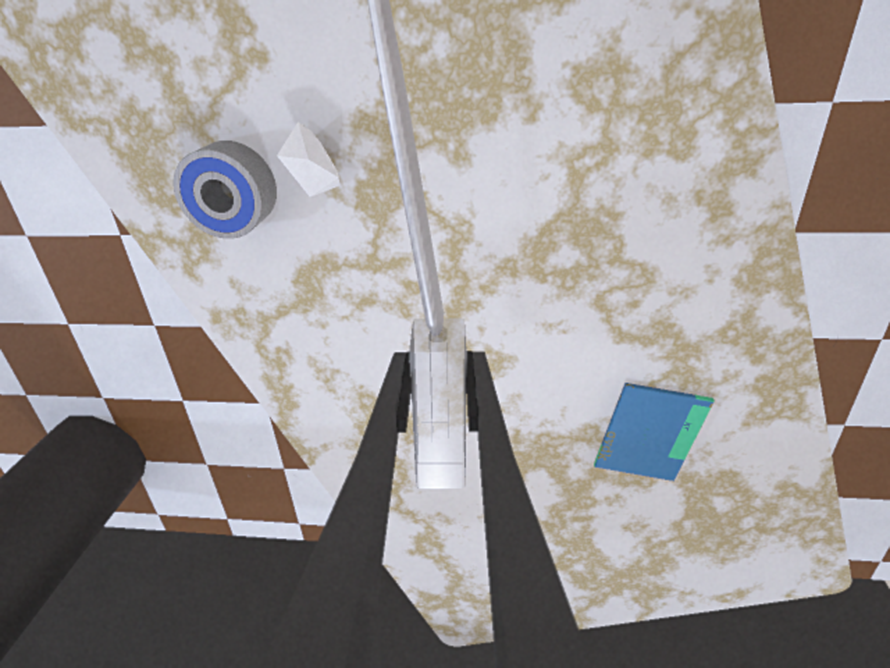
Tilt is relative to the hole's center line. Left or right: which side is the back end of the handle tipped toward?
Left
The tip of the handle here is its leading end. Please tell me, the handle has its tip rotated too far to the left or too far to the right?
Too far to the right.
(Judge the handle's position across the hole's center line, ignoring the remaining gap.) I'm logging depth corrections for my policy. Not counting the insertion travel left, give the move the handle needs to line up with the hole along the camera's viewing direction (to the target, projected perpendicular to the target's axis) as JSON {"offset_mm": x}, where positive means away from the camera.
{"offset_mm": 2}
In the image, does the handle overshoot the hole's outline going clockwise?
Yes.
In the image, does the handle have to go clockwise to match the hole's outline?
No.
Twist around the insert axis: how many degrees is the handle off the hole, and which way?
17°, clockwise
